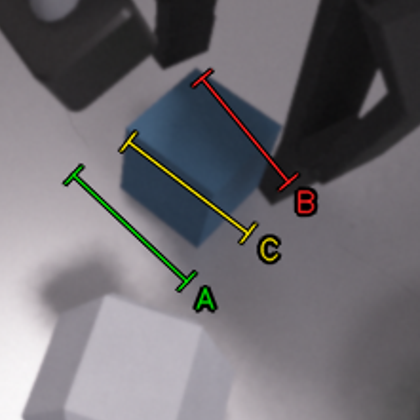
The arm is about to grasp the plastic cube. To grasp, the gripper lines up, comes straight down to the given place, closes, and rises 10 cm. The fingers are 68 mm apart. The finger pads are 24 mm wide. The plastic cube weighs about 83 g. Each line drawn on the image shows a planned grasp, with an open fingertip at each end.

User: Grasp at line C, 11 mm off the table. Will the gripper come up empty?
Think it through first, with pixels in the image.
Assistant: Open fingertips: (128, 141) and (248, 233)
Way in: clear.
The fingers overlap it by 34 mm from their tips.
Width at the pads: 44 mm
Once gripped, the pads press on it head-on.
Weight: about 83 g
Center of mass: (196, 158), 7 mm horizontally from the middle of where it's gripped
The pads can hold that.
Answer: No
